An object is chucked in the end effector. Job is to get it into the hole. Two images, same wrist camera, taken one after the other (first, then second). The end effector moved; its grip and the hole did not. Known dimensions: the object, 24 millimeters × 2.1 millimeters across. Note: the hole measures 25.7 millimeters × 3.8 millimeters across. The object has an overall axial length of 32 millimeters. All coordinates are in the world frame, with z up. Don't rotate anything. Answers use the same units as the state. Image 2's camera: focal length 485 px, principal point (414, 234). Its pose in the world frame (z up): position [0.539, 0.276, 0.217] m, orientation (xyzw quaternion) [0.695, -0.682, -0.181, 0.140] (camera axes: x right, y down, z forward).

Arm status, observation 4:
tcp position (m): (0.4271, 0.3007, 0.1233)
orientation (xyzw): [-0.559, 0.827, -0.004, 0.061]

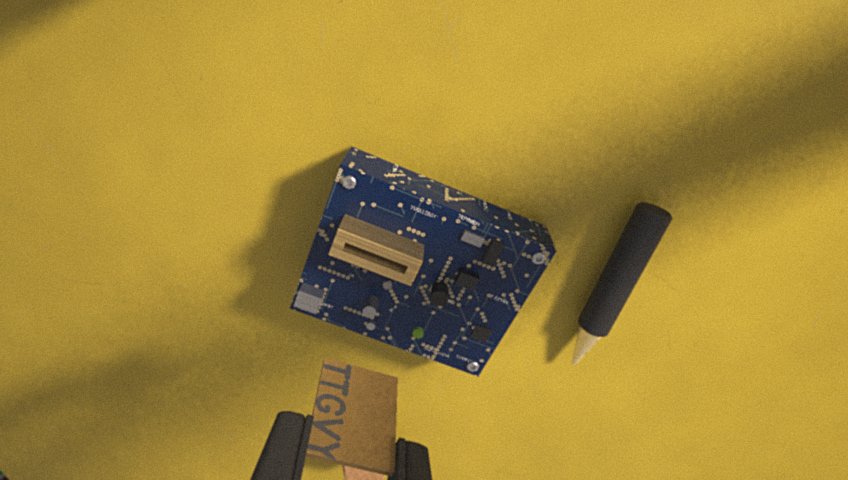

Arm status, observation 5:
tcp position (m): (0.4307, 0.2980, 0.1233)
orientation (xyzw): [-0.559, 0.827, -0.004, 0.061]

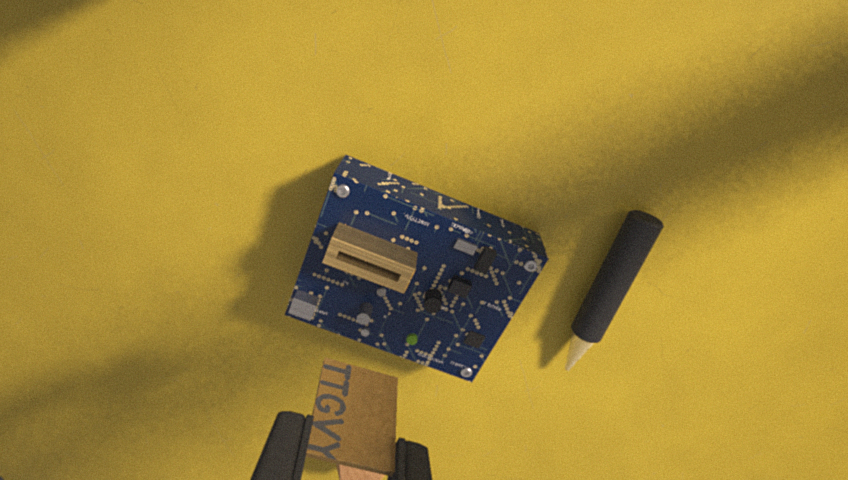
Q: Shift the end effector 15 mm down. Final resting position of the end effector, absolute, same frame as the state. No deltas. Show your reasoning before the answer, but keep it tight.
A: Now at (0.4307, 0.2980, 0.1233)
Move by (0.0000, 0.0000, -0.0150)
x: 0.4307 + 0.0000 = 0.4307
y: 0.2980 + 0.0000 = 0.2980
z: 0.1233 - 0.0150 = 0.1083
Final answer: (0.4307, 0.2980, 0.1083)

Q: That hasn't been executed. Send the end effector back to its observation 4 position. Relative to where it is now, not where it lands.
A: (-0.0036, 0.0027, 0.0000)

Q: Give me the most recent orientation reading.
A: [-0.559, 0.827, -0.004, 0.061]
